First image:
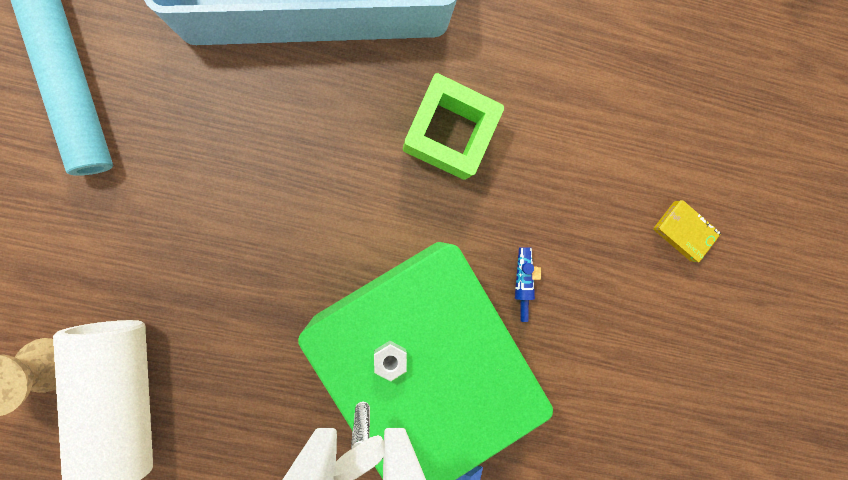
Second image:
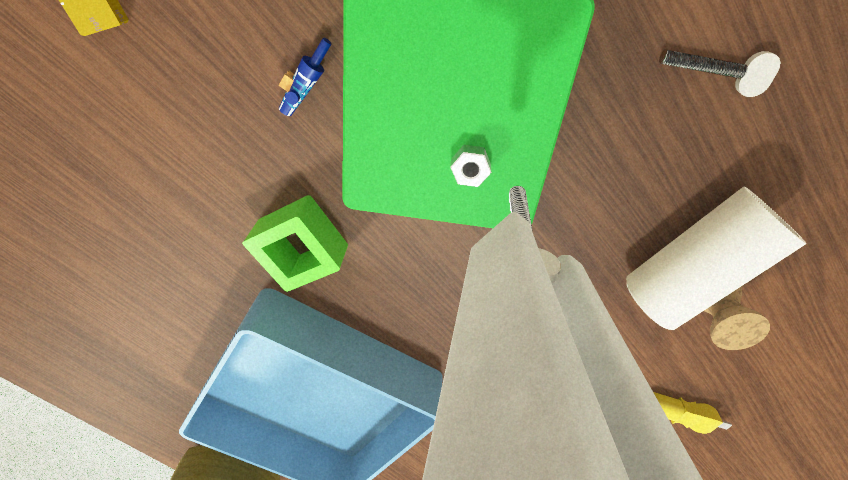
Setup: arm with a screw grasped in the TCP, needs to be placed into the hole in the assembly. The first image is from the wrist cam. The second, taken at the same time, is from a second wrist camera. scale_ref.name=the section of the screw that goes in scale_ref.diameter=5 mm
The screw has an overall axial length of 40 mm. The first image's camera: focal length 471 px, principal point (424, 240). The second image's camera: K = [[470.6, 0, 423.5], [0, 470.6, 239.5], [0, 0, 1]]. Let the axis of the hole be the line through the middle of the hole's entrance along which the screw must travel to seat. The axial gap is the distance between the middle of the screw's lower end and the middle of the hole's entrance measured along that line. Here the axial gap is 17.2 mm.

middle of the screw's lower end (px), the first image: (362, 408)
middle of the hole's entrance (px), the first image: (390, 363)
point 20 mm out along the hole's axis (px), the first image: (391, 380)
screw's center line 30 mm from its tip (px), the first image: (359, 451)
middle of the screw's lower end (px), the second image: (517, 192)
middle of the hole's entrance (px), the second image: (470, 170)
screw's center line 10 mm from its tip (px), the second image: (519, 210)
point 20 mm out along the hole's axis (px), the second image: (470, 201)
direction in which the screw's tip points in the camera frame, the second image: [0.09, -0.57, 0.82]
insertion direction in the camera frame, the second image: [0.08, -0.58, 0.81]
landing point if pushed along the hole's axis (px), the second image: (513, 166)
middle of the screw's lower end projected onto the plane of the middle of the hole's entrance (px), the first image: (364, 390)

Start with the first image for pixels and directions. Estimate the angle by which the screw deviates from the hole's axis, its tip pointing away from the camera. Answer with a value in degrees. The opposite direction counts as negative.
0

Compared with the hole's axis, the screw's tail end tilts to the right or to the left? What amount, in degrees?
right, 1 degree
